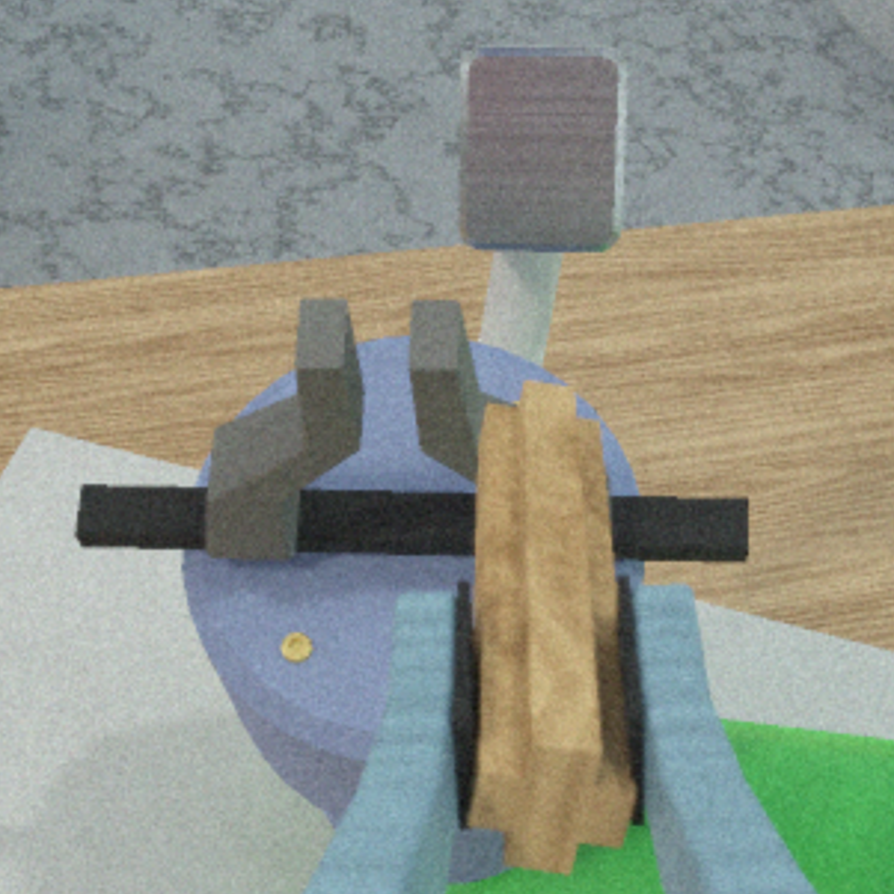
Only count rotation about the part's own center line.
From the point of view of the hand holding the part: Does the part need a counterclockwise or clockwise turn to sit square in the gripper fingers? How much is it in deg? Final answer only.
Counterclockwise, 13°
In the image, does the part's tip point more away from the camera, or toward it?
Away
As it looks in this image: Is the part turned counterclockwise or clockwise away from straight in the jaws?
Clockwise
